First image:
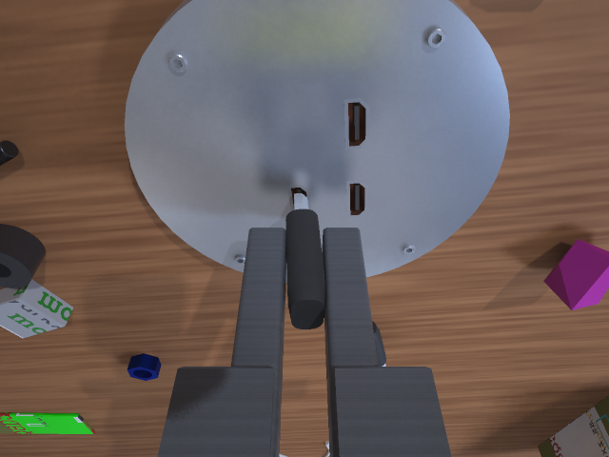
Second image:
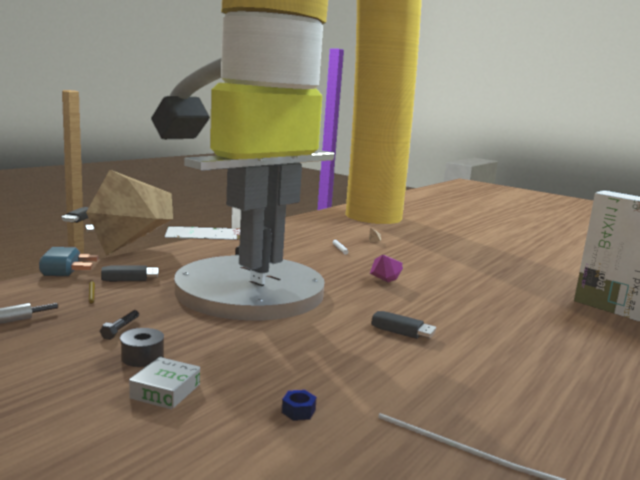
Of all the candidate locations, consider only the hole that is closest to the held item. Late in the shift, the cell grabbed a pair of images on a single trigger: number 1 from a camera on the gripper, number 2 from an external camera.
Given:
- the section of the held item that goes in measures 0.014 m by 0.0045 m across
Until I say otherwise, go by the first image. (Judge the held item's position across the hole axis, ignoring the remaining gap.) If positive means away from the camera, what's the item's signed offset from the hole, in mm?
+1 mm
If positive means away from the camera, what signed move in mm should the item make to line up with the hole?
-1 mm
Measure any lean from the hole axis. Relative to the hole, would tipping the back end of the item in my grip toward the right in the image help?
No
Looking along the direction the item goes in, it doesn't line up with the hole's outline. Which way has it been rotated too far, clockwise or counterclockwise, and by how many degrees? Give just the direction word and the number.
clockwise 5.4
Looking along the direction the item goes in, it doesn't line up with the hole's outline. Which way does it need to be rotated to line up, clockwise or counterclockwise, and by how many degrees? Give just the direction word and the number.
counterclockwise 5.4
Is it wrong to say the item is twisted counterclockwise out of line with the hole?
Yes
